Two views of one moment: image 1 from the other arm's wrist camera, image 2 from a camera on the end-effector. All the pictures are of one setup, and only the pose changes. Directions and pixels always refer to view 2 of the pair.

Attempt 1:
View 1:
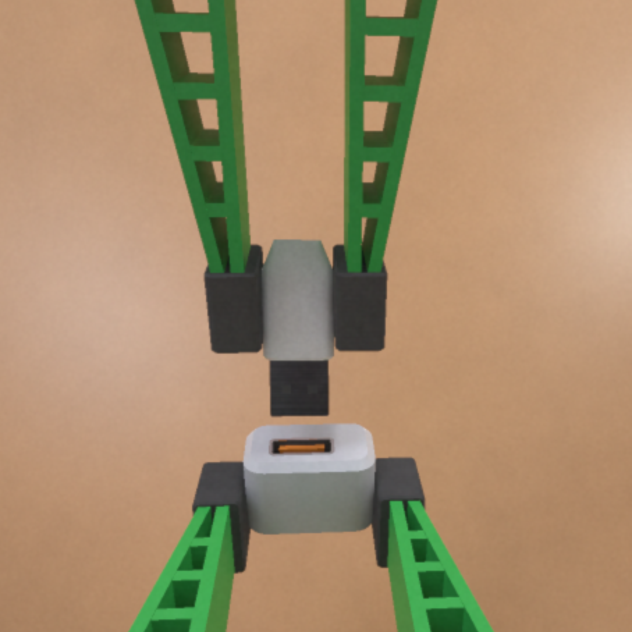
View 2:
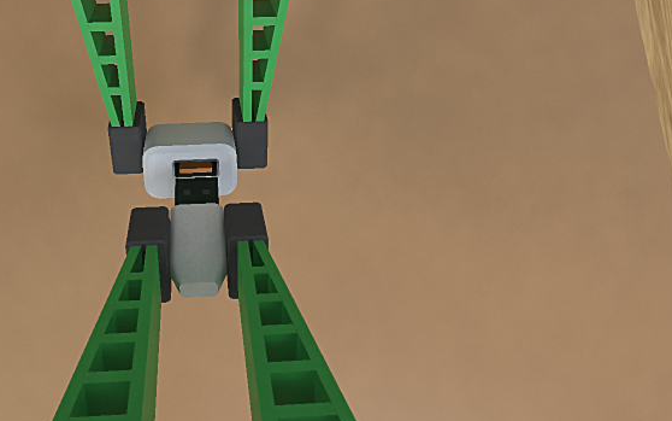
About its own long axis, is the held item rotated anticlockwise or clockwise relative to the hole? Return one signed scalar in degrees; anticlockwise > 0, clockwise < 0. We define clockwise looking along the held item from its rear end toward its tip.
0
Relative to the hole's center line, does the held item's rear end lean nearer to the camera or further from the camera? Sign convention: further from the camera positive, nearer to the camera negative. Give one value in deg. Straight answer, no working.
18
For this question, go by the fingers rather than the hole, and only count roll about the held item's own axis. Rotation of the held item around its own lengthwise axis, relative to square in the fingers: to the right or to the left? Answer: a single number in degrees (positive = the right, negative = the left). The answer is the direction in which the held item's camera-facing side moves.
0
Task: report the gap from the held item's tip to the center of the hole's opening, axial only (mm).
8 mm

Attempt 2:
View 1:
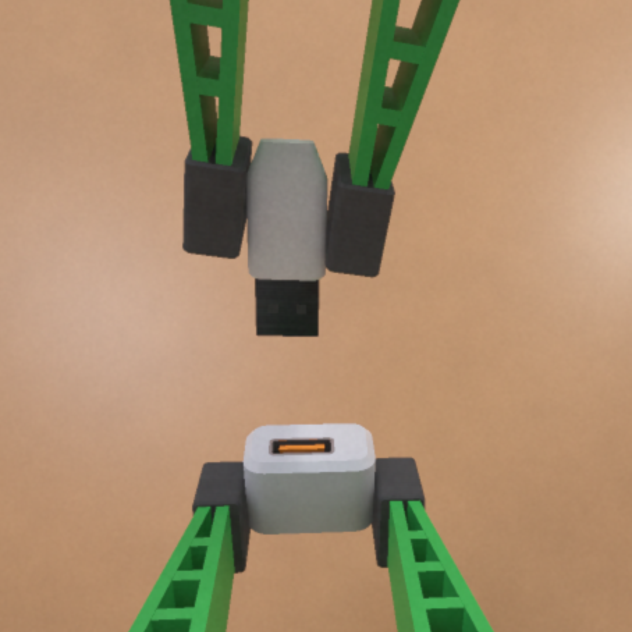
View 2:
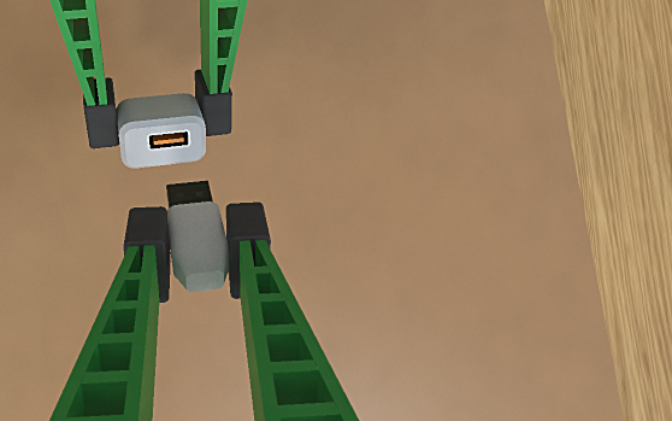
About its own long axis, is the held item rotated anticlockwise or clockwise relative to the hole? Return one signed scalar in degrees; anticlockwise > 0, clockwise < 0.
0
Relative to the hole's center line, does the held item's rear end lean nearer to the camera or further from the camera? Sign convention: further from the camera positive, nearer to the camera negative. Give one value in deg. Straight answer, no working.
4
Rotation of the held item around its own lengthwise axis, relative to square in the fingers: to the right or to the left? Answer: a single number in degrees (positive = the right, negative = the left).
1
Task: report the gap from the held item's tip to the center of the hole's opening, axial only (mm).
26 mm
